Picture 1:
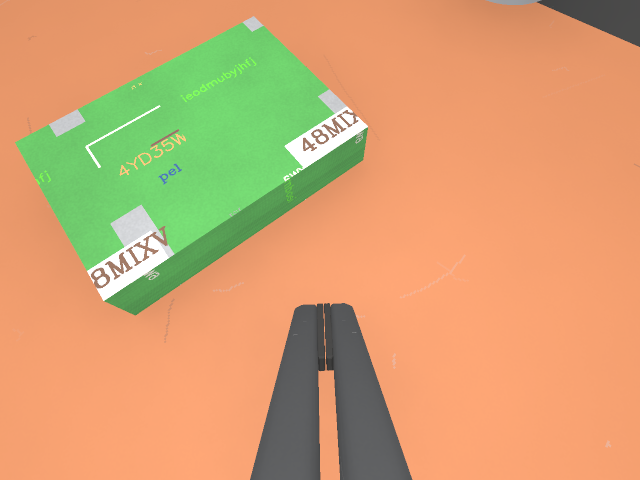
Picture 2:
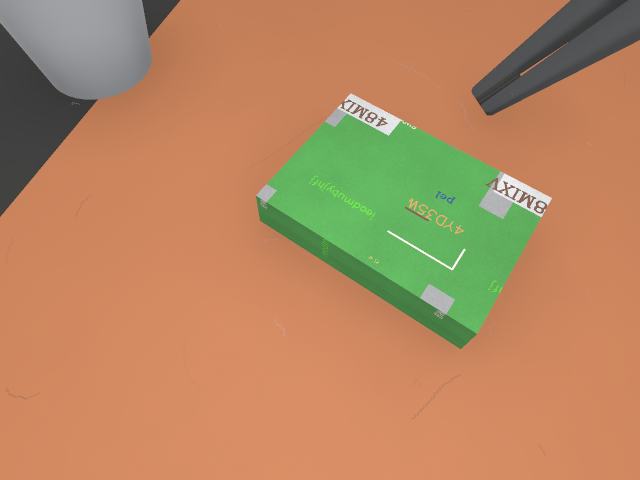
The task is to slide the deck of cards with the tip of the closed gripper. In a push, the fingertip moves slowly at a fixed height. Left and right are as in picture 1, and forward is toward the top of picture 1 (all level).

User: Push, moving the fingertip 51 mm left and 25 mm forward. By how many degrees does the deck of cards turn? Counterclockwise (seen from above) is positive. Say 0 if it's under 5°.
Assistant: -17
